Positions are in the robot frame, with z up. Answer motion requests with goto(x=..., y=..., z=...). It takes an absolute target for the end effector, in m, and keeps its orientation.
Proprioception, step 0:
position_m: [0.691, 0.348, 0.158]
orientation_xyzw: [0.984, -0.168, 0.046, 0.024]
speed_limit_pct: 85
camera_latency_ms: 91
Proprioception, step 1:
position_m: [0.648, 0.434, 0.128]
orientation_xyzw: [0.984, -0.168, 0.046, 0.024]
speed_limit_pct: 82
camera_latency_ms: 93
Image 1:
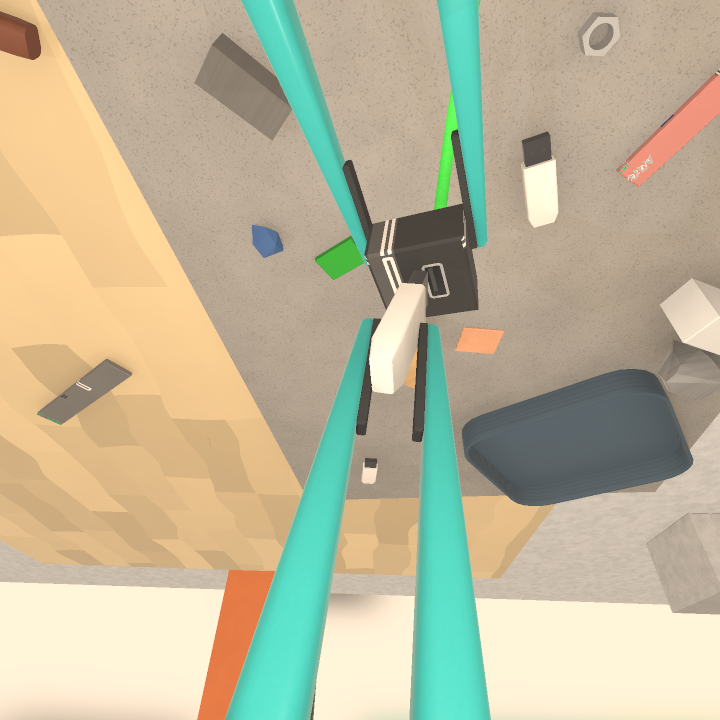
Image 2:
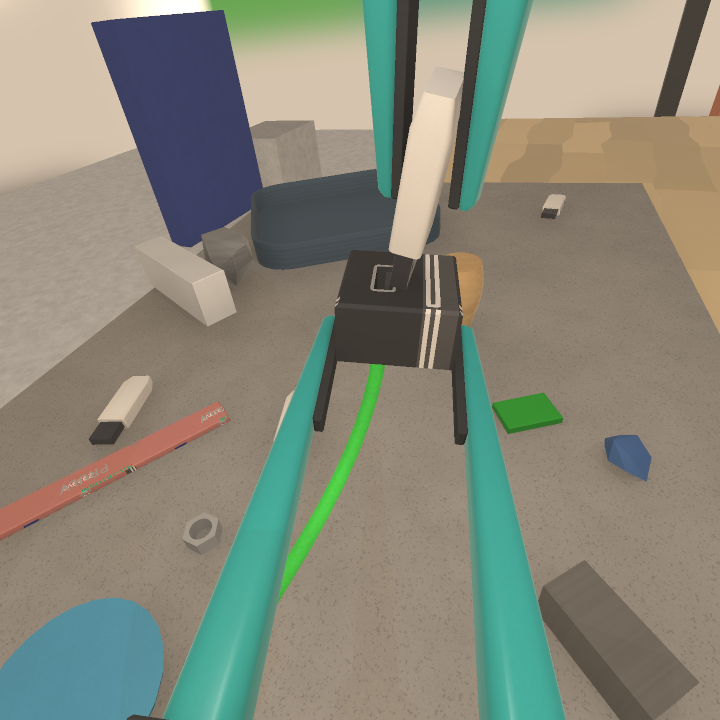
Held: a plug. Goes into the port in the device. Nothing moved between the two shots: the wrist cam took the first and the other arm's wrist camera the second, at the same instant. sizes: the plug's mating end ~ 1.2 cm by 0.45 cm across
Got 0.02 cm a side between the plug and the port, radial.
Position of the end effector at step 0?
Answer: [0.691, 0.348, 0.158]
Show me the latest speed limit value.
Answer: 82%
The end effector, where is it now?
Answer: [0.648, 0.434, 0.128]
